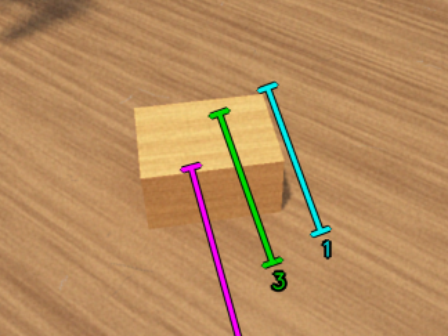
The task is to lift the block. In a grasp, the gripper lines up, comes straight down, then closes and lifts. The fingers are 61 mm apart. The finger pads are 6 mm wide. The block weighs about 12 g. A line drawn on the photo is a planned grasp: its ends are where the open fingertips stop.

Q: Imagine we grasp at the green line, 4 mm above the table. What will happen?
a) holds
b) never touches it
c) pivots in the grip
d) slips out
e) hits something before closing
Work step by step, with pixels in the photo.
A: Open fingertips: (219, 113) and (272, 262)
Way in: clear.
The fingers overlap it by 16 mm from their tips.
Width at the pads: 29 mm
Once gripped, the pads press on it about 5° from head-on.
Weight: about 12 g
Center of mass: (207, 159), 9 mm horizontally from the middle of where it's gripped
The pads can hold that.
Answer: a
